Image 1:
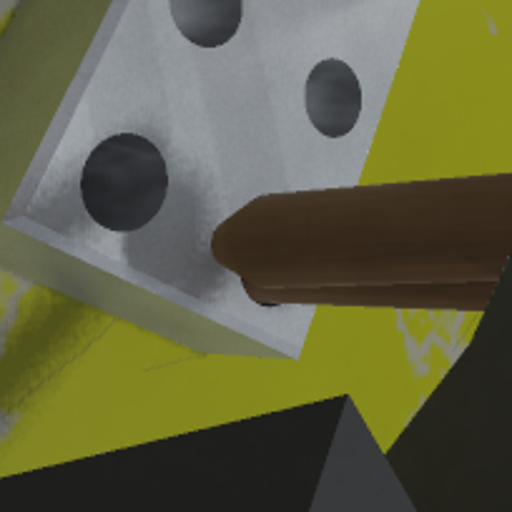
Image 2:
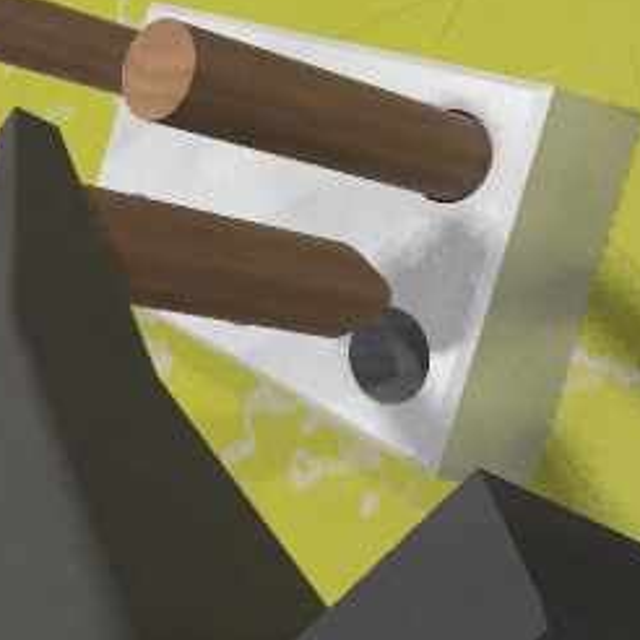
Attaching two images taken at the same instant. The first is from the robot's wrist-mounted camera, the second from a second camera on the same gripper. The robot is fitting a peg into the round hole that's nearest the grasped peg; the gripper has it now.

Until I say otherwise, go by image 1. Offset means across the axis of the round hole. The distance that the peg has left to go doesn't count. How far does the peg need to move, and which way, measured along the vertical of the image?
10 mm toward the top

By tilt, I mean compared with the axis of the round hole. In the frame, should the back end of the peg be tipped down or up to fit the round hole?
down

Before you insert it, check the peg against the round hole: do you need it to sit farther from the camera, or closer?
Closer

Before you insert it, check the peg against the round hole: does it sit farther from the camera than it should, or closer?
Farther
